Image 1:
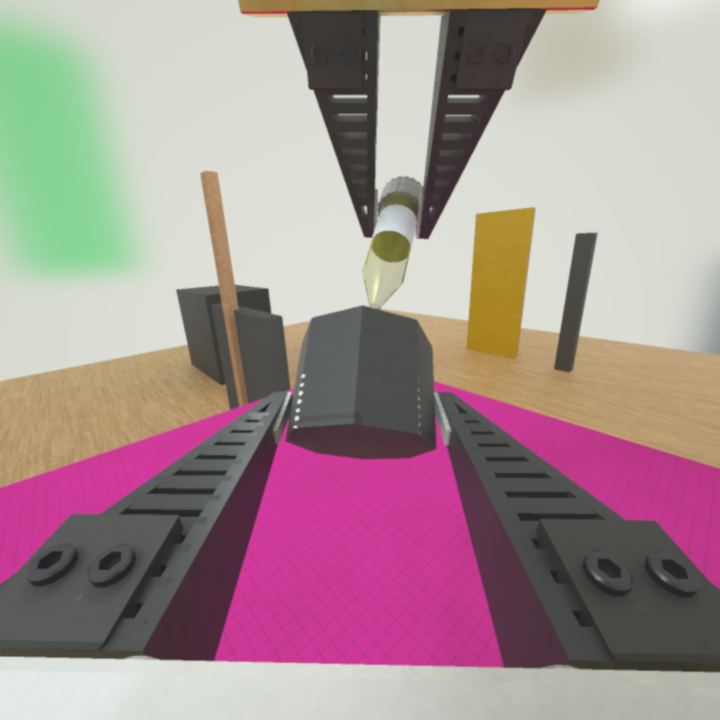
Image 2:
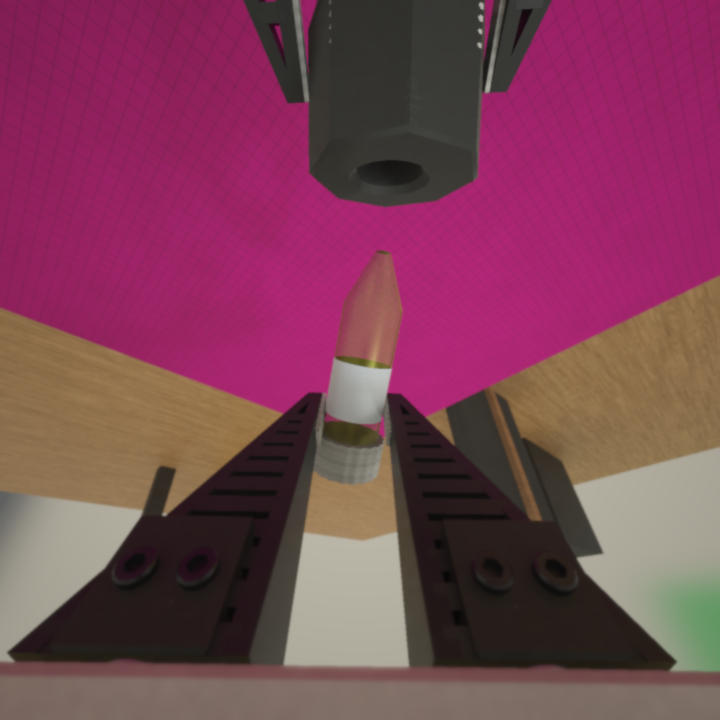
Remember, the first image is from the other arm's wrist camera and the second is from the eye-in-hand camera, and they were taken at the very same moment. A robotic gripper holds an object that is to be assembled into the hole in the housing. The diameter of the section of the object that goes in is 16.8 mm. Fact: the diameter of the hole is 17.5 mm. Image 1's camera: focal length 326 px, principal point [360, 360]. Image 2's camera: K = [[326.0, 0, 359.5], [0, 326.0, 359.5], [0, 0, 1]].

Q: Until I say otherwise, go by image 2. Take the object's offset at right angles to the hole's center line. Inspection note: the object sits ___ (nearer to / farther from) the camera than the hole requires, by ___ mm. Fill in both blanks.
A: Farther from, 2.7 mm

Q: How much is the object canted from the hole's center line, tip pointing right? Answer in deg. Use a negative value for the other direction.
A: +10

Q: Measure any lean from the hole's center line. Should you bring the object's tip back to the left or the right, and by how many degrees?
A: The left, 10°

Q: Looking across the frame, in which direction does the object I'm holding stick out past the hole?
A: To the left.

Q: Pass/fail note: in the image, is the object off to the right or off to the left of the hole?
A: Off to the left

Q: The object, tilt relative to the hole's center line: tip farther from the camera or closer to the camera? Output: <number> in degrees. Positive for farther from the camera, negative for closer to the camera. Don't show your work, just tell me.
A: 0
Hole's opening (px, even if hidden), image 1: [369, 344]
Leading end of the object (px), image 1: [374, 306]
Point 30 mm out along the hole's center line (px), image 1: [373, 275]
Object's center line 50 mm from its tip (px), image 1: [398, 217]
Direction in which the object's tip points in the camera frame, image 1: [-0.23, 0.86, -0.45]
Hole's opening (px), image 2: [389, 180]
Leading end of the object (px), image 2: [383, 252]
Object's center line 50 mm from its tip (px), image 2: [351, 423]
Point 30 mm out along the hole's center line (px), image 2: [386, 296]
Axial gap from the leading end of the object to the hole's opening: 17.8 mm
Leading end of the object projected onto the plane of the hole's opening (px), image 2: [384, 184]
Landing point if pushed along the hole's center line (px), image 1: [372, 348]

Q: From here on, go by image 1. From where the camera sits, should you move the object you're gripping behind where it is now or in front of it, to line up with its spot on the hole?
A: In front

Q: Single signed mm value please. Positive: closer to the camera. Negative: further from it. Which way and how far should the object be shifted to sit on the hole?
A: 2.8
